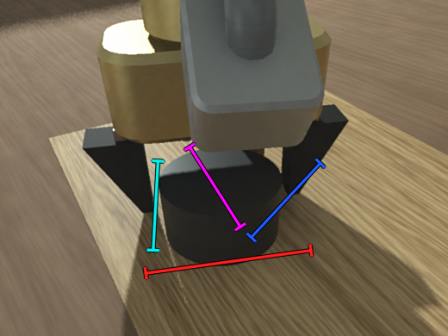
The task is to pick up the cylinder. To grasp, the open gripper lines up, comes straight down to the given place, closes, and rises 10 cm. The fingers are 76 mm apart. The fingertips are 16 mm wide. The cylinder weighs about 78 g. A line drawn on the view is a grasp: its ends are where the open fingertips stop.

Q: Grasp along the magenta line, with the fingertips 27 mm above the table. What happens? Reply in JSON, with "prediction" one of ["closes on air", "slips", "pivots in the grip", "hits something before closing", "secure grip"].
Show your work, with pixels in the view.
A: Open fingertips: (189, 146) and (240, 226)
Way in: clear.
The fingers overlap it by 4 mm from their tips.
Width at the pads: 59 mm
Once gripped, the pads press on it head-on.
Weight: about 78 g
Center of mass: (221, 203), 3 mm horizontally from the middle of where it's gripped
The pads can hold that.
Answer: {"prediction": "secure grip"}
